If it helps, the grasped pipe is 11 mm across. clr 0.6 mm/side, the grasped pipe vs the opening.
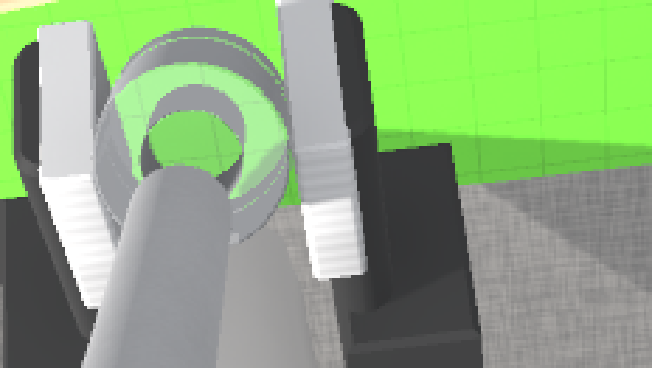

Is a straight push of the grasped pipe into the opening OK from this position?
Yes. It's lined up and straight, so guide it straight in.
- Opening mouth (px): (191, 160)
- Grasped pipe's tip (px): (180, 214)
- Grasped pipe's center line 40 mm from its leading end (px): (155, 340)
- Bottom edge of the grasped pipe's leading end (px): (181, 263)
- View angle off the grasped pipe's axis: 16.2 deg
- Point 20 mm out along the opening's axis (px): (182, 206)
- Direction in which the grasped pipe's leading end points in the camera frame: [-0.01, -0.27, 0.96]
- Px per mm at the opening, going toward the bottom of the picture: 8.3

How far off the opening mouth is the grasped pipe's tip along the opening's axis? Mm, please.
Unclear when looking along the axis: about 5 to 30 mm. A side view would help.
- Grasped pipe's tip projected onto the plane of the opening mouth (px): (191, 160)
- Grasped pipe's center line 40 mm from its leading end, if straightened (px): (155, 340)
